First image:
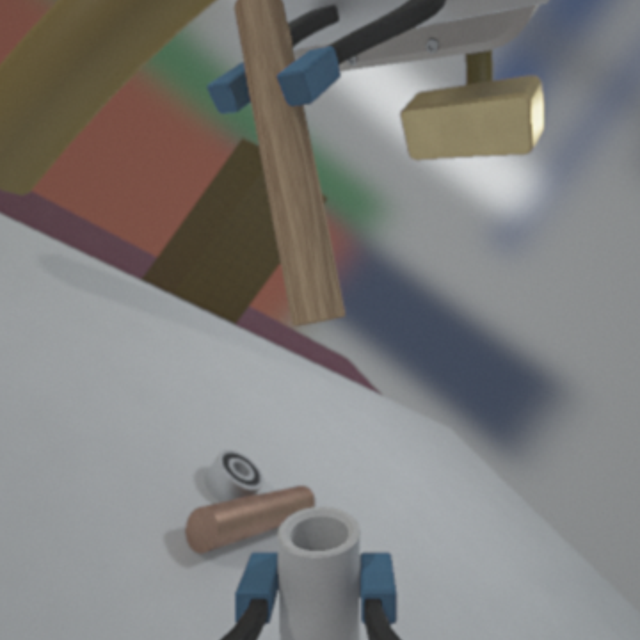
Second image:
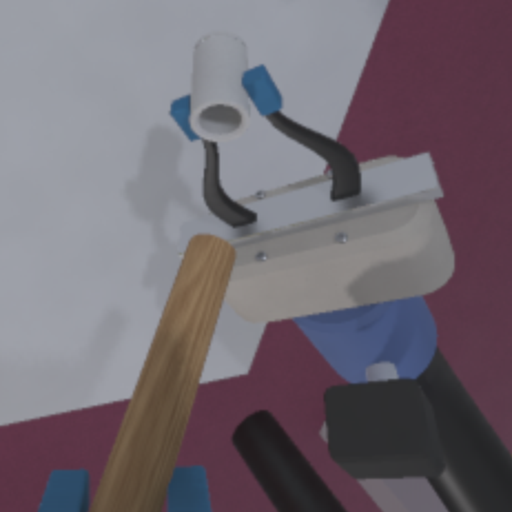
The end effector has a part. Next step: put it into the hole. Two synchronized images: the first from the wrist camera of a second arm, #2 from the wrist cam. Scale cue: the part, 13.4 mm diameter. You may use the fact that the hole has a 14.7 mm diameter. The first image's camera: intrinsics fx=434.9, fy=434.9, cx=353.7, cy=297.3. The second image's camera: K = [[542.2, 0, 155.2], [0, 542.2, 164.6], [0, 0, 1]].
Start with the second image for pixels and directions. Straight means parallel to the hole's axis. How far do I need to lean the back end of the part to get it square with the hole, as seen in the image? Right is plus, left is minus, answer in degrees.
15°

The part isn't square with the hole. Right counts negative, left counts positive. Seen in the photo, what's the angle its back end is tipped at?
15°

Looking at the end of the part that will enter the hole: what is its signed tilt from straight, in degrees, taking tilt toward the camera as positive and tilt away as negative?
-4°

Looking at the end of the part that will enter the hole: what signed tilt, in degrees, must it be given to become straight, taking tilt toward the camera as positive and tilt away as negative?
4°

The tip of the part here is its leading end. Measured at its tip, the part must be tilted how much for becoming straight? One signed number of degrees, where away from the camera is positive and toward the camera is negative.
-4°

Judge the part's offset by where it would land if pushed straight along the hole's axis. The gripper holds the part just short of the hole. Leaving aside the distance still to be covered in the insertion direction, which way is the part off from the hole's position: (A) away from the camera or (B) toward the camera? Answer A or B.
B

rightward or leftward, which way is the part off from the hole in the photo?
leftward

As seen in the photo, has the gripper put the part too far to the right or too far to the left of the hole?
It has put it too far to the left.

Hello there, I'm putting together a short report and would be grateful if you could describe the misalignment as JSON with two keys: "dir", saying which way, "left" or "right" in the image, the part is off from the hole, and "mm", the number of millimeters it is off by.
{"dir": "left", "mm": 2.1}
